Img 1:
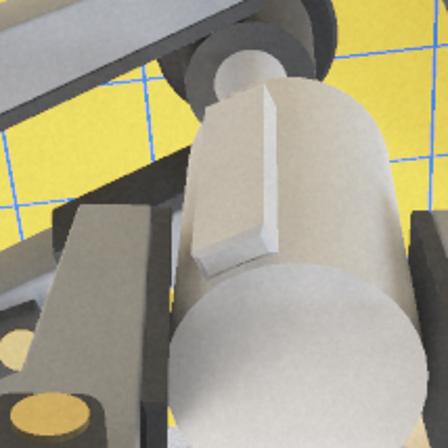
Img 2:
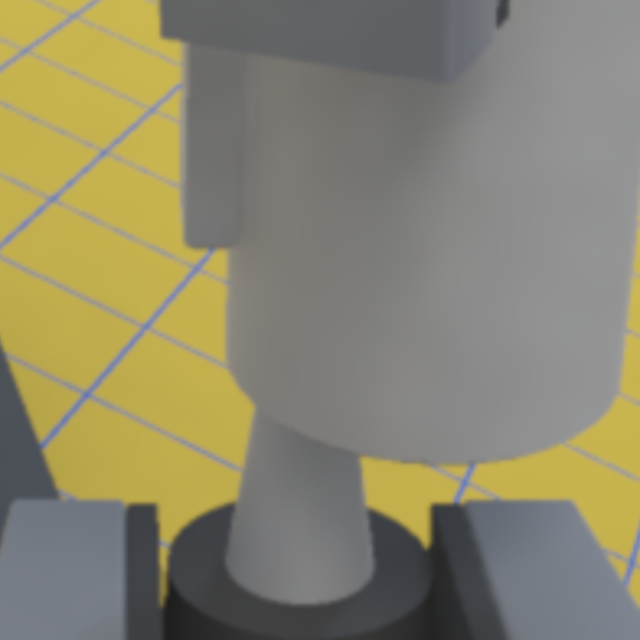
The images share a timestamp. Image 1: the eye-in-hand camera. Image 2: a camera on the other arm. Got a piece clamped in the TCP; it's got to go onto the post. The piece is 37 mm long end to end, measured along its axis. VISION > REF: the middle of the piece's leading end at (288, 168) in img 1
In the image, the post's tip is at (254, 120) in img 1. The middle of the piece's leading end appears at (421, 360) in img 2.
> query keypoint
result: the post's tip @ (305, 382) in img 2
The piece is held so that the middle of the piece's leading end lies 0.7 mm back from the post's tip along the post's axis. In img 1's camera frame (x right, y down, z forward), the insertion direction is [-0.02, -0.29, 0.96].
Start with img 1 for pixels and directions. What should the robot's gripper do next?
Swing the piece's back end 3° to the right, pivoting on its leading end. Shift the piece 2.6 mm to the left and 5.2 mm nearer to the camera. Then guide it straight on.
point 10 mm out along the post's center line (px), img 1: (259, 160)
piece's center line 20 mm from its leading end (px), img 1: (291, 267)
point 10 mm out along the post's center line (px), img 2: (311, 193)
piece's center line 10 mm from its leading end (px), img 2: (433, 177)
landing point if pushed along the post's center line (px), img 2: (420, 372)
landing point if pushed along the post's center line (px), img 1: (288, 166)
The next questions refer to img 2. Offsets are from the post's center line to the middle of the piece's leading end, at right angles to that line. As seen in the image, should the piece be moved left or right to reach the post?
Left
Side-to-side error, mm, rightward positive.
5.6 mm
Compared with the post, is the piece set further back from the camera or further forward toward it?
Further back
